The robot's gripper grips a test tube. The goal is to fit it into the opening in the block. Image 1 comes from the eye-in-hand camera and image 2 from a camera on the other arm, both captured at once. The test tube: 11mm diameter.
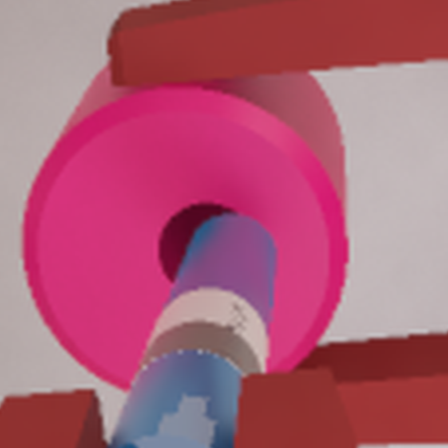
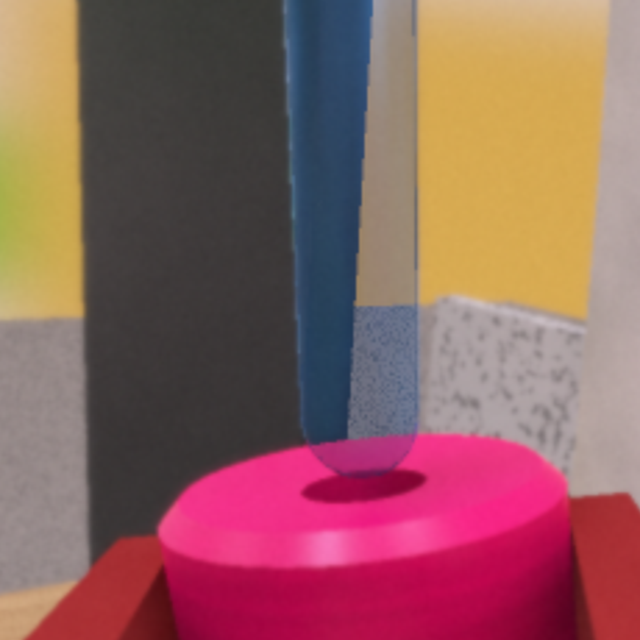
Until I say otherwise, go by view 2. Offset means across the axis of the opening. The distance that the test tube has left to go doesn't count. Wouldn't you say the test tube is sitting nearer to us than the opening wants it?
Yes
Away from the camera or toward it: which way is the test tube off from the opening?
toward
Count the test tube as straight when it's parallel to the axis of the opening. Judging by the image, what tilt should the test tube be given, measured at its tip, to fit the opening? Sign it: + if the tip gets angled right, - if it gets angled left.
6.0°
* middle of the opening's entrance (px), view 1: [208, 251]
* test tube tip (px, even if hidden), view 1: [234, 251]
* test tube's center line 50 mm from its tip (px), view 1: [212, 337]
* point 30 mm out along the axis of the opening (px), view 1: [192, 326]
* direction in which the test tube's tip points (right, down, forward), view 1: [0.00, -0.35, 0.94]
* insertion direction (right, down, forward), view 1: [0.00, -0.45, 0.89]
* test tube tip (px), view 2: [361, 475]
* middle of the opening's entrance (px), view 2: [364, 485]
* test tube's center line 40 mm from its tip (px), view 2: [350, 4]
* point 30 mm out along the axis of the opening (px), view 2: [321, 158]
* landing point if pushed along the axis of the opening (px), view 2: [364, 494]
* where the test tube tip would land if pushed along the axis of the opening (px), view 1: [235, 247]
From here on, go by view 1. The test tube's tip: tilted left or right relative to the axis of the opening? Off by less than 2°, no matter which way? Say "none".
none
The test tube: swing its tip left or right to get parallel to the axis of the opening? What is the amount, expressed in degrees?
left, 1.1°
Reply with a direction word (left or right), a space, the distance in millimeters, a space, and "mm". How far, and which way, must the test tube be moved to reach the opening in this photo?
left 3 mm
